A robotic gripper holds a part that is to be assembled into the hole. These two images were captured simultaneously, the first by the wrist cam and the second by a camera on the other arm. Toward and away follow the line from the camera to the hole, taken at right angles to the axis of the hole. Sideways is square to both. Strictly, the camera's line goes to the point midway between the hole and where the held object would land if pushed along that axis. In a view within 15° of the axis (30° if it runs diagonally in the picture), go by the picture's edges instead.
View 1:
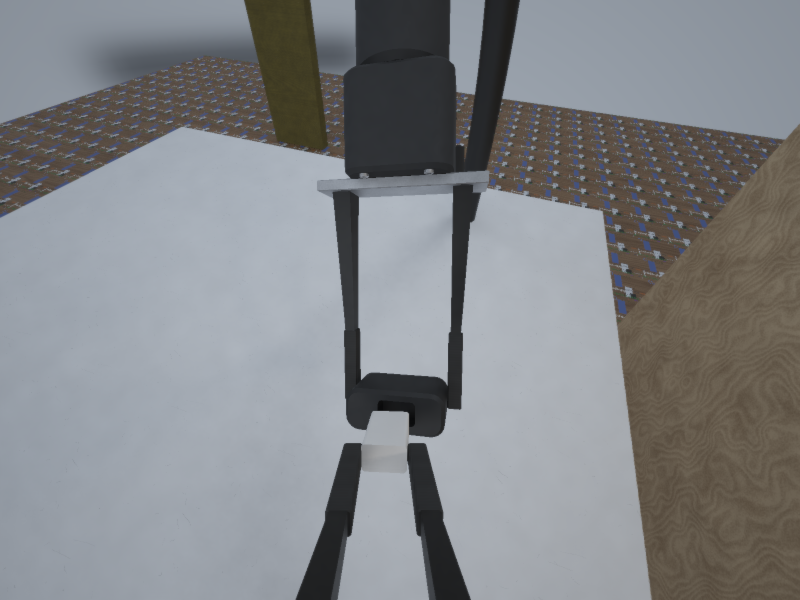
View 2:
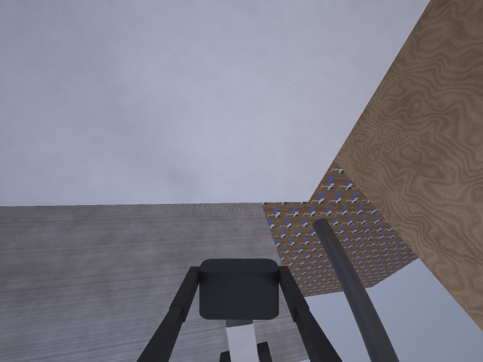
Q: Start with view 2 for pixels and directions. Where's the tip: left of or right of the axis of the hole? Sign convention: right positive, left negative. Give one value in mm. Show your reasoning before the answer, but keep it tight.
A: Tip at (239, 319), hole at (241, 310)
Gap along the axis ≈ 7.5 mm
Pushed straight in, it lands at (239, 308)
Its miss has a component of 2.1 px left
Scale that way ≈ 1.41 px/mm
Offset = 2.1 / 1.41 = 1.5 mm
Answer: -1.5

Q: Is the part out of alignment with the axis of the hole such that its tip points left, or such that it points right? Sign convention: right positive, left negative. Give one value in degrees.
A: -8

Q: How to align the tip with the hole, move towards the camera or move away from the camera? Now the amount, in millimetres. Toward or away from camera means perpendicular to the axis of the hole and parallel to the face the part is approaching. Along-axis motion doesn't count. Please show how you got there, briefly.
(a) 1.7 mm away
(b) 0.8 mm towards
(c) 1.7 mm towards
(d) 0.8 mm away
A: View 2: tip at (239, 319), hole at (241, 310)
View 1: tip at (390, 422), hole at (396, 413)
Let g be the gap along the axis, d the offset away from view 2's camera, and s the offset to the right in view 2
s ≈ -1.5 mm
In view 2 it looks 5.4 mm out along the axis: 0.84 g - 0.54 d = 5.4
In view 1 it looks 5.3 mm out along the axis: 0.44 g + 0.81 d - 0.39 s = 5.3
Solving: g = 7.5 mm, d = 1.7 mm
Answer: c

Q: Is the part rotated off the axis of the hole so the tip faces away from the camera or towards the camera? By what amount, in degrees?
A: 3° towards
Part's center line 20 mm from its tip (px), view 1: (386, 444)
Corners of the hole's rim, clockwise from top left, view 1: (377, 399), (415, 403), (414, 427), (377, 423)
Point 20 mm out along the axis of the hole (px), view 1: (387, 430)
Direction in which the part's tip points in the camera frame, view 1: [0.07, -0.12, 0.99]
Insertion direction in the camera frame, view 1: [0.21, -0.07, 0.98]
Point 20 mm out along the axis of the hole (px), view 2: (241, 338)
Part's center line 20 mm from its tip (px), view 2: (243, 346)
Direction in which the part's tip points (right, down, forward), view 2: [-0.14, -0.99, -0.03]
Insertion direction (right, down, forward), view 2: [0.00, -1.00, 0.01]
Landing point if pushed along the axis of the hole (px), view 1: (393, 416)
